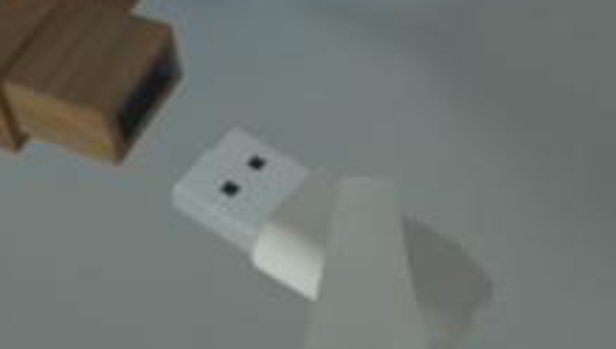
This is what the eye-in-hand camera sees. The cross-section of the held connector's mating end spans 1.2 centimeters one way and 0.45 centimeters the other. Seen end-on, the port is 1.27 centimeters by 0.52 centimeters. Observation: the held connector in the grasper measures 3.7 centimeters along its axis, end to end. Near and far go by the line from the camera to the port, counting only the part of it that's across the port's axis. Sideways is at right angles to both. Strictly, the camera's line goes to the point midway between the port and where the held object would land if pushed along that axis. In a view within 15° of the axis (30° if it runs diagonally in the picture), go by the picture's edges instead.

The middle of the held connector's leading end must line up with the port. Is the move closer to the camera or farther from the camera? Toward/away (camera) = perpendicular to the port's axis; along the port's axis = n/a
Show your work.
Tip at [203, 165], port at [146, 94]
Gap along the axis ≈ 12.1 mm
Pushed straight in, it lands at [118, 138]
Its miss has a component of 14.0 px closer to the camera
Scale that way ≈ 3.83 px/mm
Offset = 14.0 / 3.83 = 3.7 mm
Answer: farther
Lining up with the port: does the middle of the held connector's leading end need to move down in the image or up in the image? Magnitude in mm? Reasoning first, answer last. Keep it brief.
Tip at [203, 165], port at [146, 94]
Gap along the axis ≈ 12.1 mm
Pushed straight in, it lands at [118, 138]
Its miss has a component of 49.5 px down in the image
Scale that way ≈ 7.94 px/mm
Offset = 49.5 / 7.94 = 6.2 mm
Answer: up, 6.2 mm
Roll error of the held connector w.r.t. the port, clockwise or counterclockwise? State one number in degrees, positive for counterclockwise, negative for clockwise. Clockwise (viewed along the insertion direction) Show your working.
Across its tip, its midline runs from [172, 194] to [232, 138]
Matched to the port, that would run from [172, 198] to [233, 133]
So it's rolled about 9° clockwise
Answer: -9
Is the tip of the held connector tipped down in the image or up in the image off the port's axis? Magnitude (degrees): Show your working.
Tip at [203, 165]
30 mm back along its center line: [421, 290]
If it were straight, that would be at [442, 234]
The difference has a component of 59.6 px down in the image
At about 8.89 px/mm, that's 59.6 / 8.89 = 6.7 mm
Its tail end leans asin(6.7 / 30) = 13° that way, so its tip points up in the image
Answer: up, 13°
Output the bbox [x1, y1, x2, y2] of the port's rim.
[116, 47, 173, 143]
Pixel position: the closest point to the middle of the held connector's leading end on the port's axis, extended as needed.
[229, 119]
